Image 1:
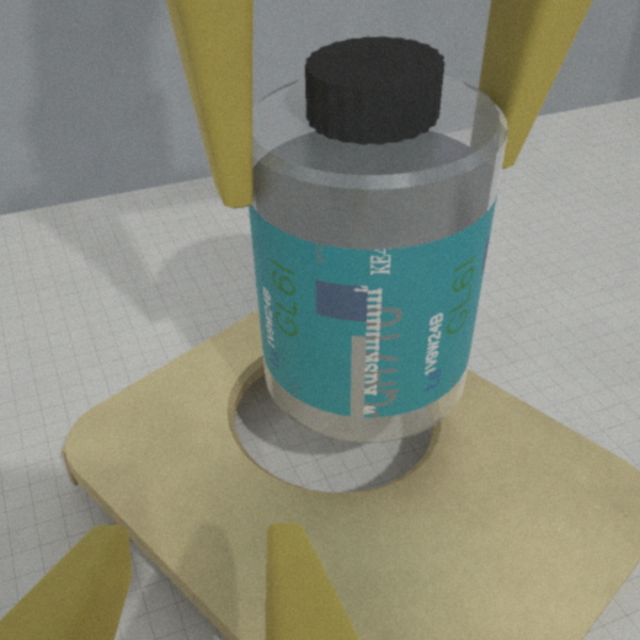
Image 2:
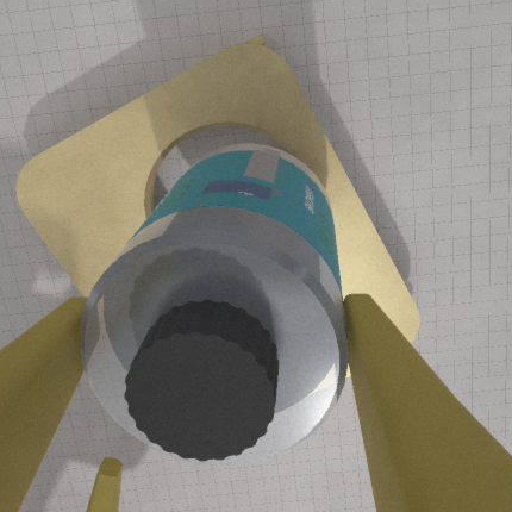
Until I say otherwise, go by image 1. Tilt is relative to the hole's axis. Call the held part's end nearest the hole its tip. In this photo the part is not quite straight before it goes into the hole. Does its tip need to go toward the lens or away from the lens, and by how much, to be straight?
Toward the lens, 2°
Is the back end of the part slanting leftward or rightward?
It slants leftward.
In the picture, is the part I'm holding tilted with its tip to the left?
No
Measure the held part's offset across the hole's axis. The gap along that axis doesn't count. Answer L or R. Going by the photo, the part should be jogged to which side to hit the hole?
L
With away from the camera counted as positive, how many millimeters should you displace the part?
-2.8 mm
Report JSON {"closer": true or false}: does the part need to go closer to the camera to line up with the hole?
{"closer": true}
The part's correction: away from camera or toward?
Toward the camera.
